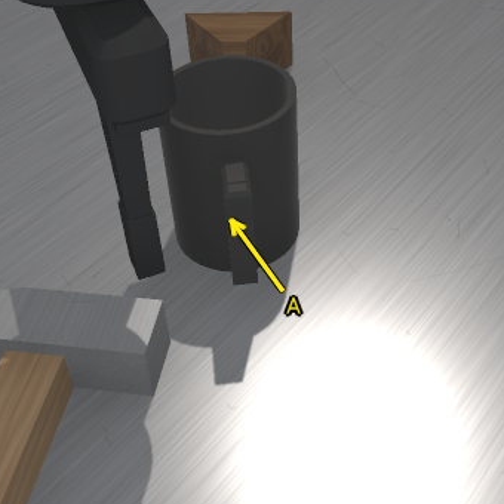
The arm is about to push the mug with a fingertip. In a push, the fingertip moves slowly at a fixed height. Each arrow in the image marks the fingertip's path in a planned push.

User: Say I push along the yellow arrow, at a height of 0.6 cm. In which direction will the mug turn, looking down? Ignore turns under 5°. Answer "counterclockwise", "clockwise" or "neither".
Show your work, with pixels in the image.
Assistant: The push goes from (282, 289) to (231, 221).
In the image, it goes mostly up.
The center of mass is at (233, 179). Projected to the push's height, it's at (237, 226).
The push's line passes through the center of mass.
Pushing up, through the center of mass, slides it with almost no turn.
Answer: neither
